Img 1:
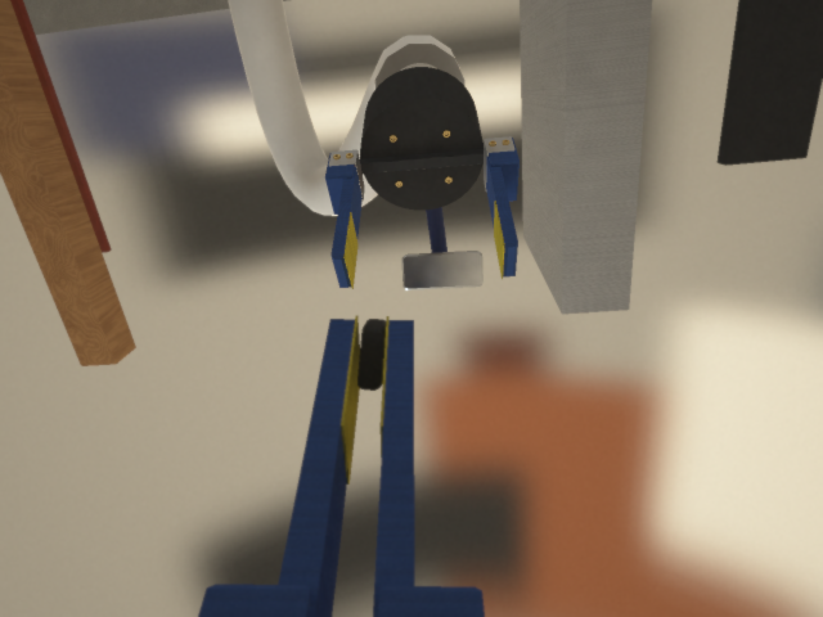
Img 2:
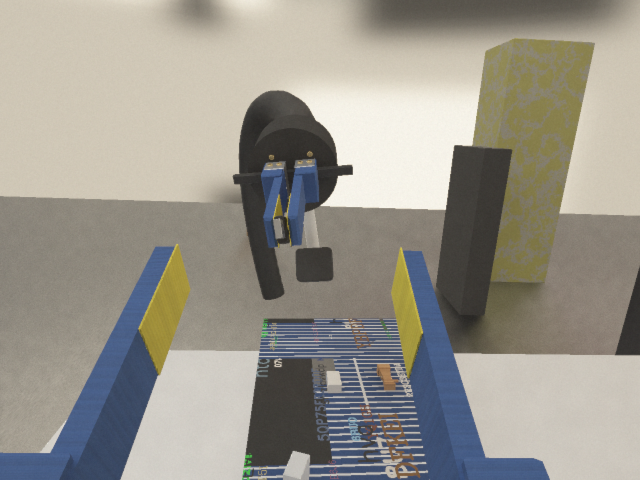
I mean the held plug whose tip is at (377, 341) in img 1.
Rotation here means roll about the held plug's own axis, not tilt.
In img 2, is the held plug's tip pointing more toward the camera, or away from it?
Toward

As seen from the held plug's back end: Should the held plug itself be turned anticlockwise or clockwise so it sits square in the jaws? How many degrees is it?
5° anticlockwise
